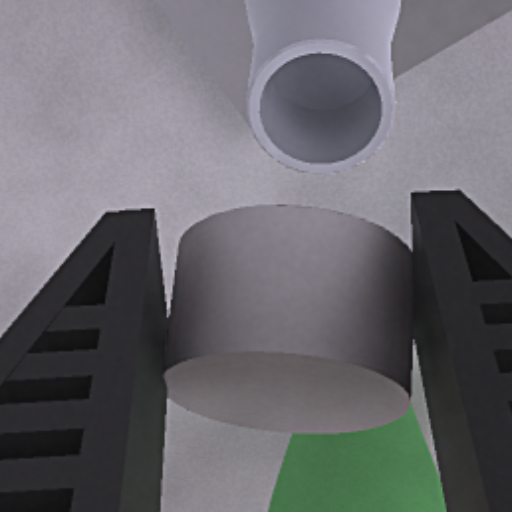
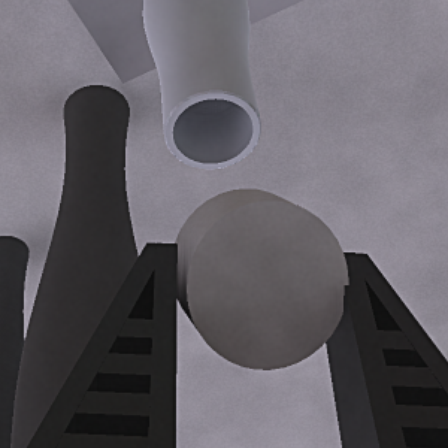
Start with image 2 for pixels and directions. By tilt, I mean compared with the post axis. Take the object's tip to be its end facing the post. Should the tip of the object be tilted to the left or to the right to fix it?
The tip should be tilted to the right.

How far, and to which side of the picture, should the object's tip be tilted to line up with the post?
11° to the right

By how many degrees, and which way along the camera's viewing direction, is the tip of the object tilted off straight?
32° away from the camera

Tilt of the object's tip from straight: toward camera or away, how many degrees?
Away, 32°

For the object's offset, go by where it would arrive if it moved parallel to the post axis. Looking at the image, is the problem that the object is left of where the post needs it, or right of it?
It's right of it.

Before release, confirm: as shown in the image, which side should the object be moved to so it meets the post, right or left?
Left
